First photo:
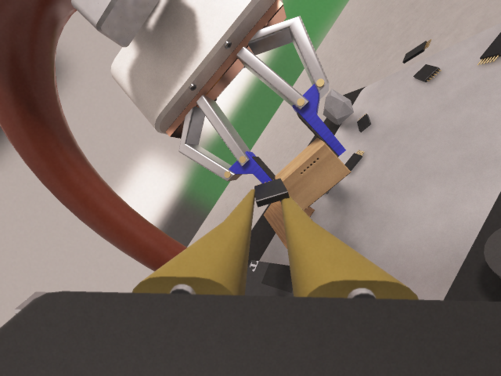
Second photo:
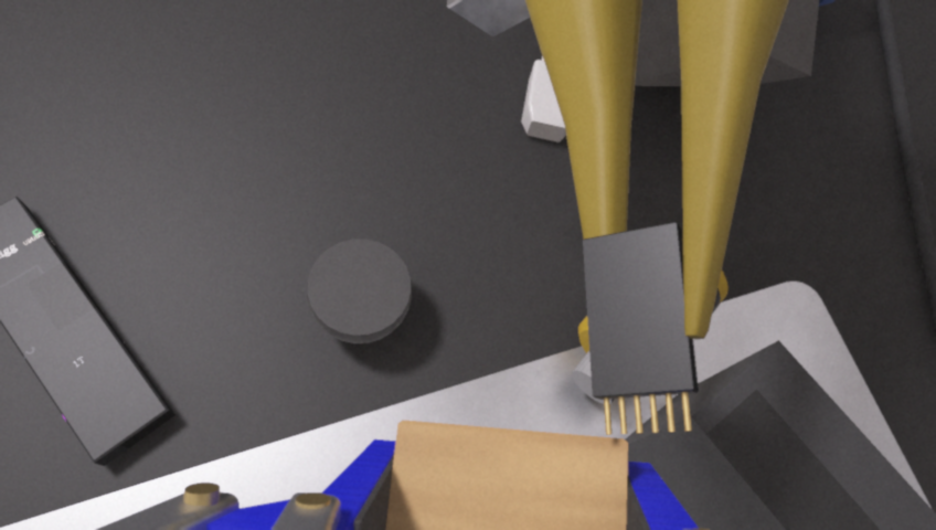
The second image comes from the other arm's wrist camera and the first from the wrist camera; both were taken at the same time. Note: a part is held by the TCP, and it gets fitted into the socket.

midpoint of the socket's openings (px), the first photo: [309, 166]
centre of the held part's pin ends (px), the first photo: [267, 182]
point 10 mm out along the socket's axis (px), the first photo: [312, 170]
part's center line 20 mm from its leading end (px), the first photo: [270, 191]
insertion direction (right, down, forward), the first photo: [0.06, -0.34, 0.94]
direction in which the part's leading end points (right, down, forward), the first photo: [-0.01, -0.28, 0.96]
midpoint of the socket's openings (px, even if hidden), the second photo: [489, 428]
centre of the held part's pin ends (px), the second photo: [647, 432]
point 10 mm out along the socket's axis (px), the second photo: [494, 371]
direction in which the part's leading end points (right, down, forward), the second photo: [0.01, 0.96, -0.29]
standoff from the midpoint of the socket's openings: 0.8 mm
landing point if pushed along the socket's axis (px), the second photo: [647, 437]
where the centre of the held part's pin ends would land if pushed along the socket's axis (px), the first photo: [267, 181]
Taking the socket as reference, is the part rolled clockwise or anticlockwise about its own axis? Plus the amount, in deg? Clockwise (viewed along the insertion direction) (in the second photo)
27° clockwise
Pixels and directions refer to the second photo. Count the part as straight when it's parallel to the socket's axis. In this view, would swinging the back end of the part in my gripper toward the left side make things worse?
Yes
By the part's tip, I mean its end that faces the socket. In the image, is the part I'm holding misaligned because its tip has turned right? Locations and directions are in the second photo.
Yes
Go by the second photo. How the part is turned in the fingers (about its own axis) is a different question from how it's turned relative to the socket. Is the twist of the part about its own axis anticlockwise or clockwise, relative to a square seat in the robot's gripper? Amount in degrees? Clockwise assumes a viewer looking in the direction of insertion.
16° anticlockwise
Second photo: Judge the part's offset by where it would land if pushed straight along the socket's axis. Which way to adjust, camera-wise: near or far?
Far.
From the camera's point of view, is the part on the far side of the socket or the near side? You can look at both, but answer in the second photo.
The near side
